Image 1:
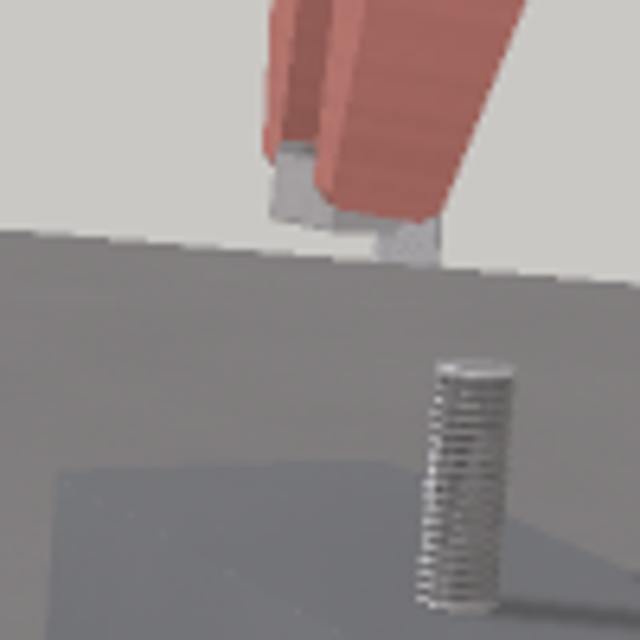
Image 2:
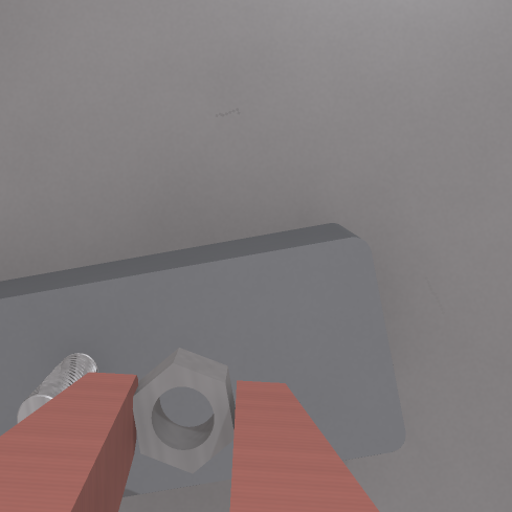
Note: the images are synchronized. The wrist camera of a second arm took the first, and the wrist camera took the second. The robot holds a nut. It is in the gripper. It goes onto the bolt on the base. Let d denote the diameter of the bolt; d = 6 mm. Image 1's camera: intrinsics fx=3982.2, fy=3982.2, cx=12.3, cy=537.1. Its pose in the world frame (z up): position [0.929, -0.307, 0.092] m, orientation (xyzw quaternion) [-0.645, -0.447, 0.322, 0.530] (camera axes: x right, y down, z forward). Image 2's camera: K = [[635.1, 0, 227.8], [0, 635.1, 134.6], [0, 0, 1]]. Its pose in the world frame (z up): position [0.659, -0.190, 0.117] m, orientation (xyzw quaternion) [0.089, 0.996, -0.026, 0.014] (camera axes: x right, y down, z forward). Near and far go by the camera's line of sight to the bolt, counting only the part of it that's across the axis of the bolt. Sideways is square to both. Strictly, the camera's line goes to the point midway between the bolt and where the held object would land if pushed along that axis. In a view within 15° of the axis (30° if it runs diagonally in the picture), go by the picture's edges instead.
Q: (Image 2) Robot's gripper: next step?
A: Swing the nut's back end 3 degrees closer to the camera, pivoting on its leading end. Move the nut 13.3 mm left and 13.7 mm farther from the camera. Then slide it straight on.
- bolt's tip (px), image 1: (477, 364)
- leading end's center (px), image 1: (334, 221)
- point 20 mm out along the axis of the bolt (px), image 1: (501, 83)
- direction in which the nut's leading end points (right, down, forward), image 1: [-0.10, 0.97, 0.24]
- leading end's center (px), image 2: (188, 397)
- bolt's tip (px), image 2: (40, 419)
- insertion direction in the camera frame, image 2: [0.03, 0.05, 1.00]
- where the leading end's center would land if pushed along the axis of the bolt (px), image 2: (194, 375)
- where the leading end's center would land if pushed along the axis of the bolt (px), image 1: (327, 315)
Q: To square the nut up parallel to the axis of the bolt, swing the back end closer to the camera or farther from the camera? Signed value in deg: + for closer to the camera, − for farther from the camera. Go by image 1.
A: 0
